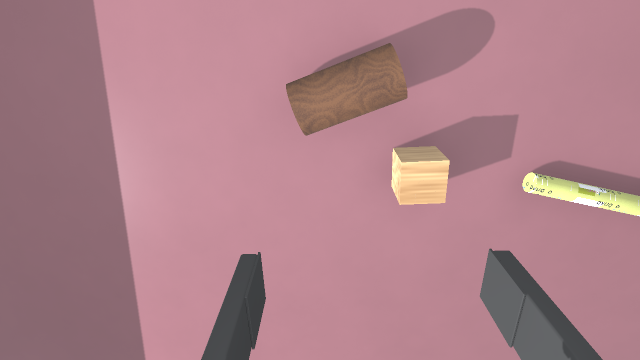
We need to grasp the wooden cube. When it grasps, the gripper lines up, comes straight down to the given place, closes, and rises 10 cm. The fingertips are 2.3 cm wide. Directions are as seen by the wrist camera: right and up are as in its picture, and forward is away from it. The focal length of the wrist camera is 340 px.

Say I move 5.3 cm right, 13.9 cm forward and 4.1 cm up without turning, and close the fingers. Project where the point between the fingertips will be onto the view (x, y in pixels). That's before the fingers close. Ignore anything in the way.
(412, 174)

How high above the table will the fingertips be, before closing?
0.7 cm

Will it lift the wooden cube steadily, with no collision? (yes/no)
yes
